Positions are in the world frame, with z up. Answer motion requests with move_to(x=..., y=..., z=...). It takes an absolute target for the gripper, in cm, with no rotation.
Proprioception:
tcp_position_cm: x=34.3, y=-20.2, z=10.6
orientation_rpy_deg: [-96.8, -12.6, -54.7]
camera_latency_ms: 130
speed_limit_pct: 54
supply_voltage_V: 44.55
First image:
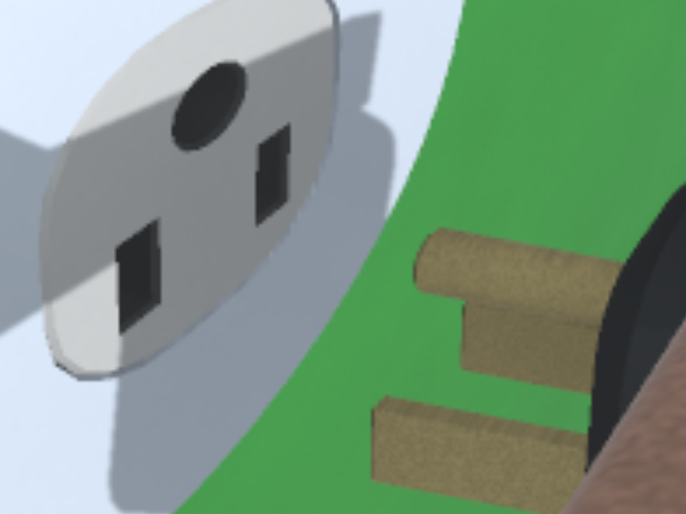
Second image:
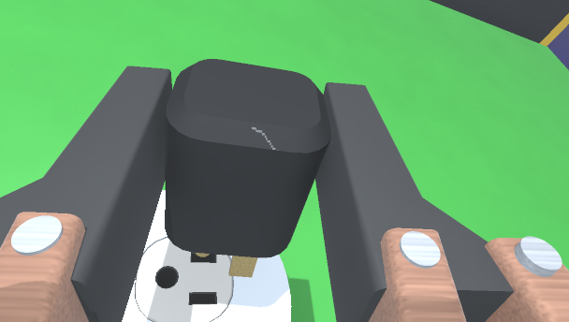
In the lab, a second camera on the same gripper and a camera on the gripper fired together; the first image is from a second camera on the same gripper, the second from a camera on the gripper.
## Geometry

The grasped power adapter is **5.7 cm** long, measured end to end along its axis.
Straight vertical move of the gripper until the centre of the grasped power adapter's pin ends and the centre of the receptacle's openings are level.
move_to(x=34.3, y=-20.2, z=8.8)

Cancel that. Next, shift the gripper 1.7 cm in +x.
move_to(x=36.0, y=-20.2, z=10.6)

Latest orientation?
[-96.8, -12.6, -54.7]
